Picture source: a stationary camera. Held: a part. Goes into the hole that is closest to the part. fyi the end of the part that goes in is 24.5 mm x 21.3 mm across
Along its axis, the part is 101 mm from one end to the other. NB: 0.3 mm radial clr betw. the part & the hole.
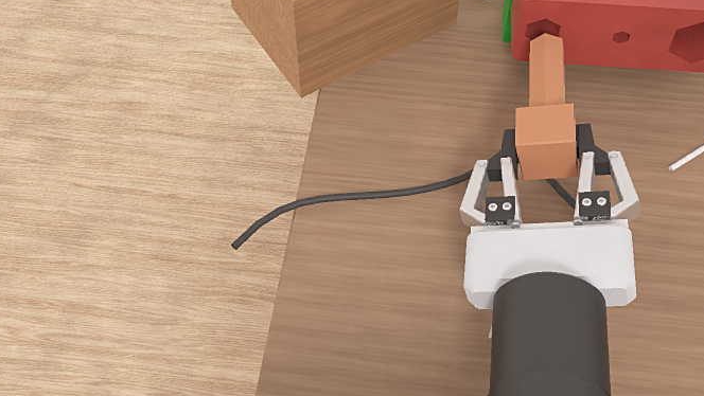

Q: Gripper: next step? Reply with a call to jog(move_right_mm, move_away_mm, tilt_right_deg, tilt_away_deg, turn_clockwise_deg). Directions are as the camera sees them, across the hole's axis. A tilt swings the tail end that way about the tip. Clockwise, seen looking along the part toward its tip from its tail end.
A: jog(-2.3, -1.9, 2, 5, 15)
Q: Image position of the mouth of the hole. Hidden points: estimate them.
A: [542, 32]
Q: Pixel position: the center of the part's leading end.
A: [547, 46]
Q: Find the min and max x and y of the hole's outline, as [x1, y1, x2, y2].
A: [525, 20, 560, 44]
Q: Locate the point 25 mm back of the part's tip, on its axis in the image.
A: [547, 72]
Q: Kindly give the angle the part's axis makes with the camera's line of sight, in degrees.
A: 43°
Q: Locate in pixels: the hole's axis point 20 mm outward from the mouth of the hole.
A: [543, 54]
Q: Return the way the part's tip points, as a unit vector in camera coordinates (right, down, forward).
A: [0.12, -0.74, 0.66]
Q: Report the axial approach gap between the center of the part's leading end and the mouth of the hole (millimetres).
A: 11.5 mm
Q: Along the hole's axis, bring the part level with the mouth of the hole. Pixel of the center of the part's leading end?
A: [546, 34]
